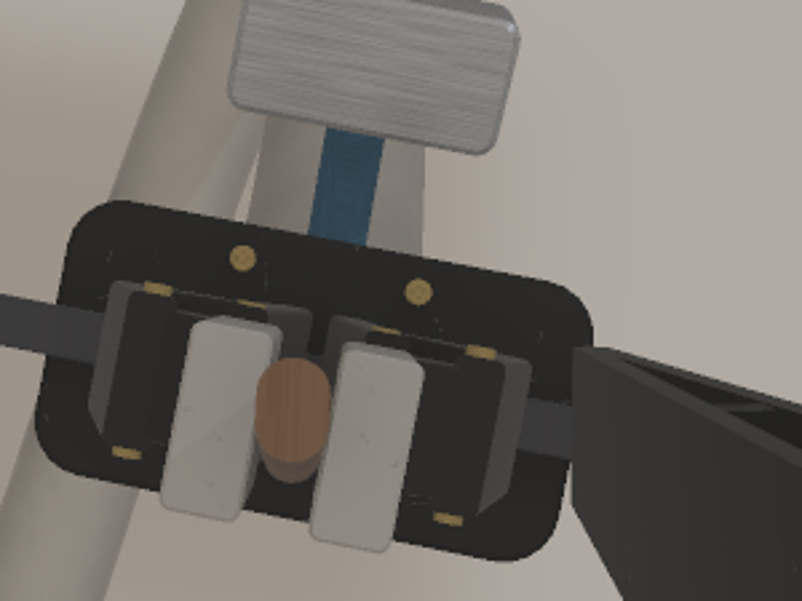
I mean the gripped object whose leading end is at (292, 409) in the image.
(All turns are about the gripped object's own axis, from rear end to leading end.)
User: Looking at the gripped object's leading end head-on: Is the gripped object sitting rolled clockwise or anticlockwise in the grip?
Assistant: anticlockwise
